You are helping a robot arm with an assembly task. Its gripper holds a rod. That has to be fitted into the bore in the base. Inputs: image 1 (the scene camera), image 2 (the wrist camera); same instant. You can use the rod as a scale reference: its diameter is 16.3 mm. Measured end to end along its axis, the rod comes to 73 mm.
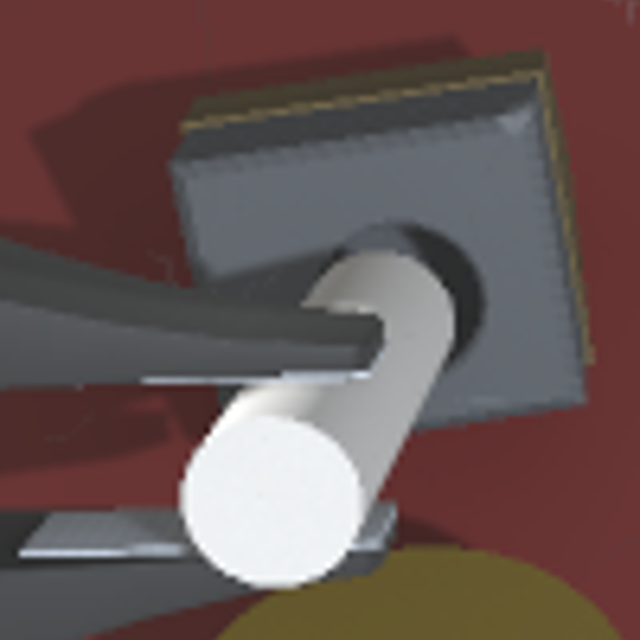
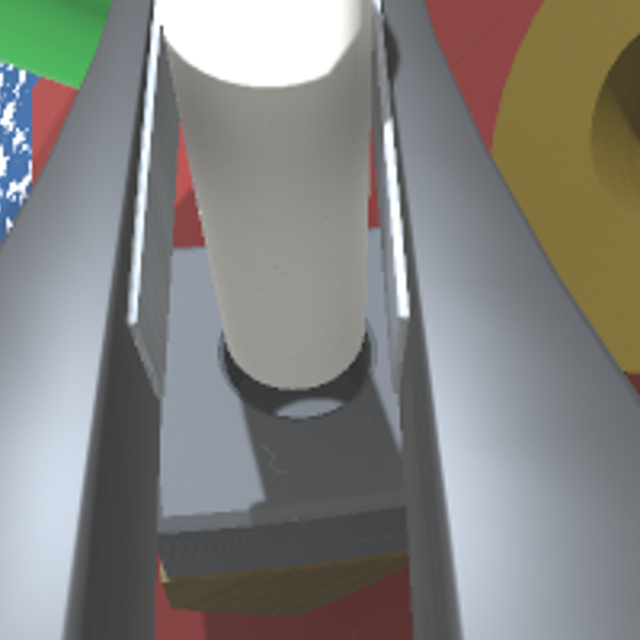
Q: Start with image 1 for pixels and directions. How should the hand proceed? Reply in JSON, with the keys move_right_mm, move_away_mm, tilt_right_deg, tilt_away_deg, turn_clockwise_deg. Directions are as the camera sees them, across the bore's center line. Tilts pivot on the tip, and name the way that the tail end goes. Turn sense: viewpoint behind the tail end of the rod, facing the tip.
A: {"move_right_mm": 1.6, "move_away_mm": 0.0, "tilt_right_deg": 4, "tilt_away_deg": 1, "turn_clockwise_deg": 0}
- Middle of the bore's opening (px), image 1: (400, 304)
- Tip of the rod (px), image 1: (381, 322)
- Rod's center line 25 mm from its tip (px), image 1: (348, 376)
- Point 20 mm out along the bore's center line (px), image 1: (389, 352)
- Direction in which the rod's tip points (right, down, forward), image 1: [-0.08, -0.25, 0.96]
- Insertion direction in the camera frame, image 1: [-0.15, -0.29, 0.95]
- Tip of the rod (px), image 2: (294, 327)
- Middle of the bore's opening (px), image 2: (298, 351)
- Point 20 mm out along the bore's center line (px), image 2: (299, 270)
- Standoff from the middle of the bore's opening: 9 mm
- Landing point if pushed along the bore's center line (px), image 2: (294, 361)
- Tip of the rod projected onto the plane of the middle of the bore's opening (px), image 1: (386, 301)
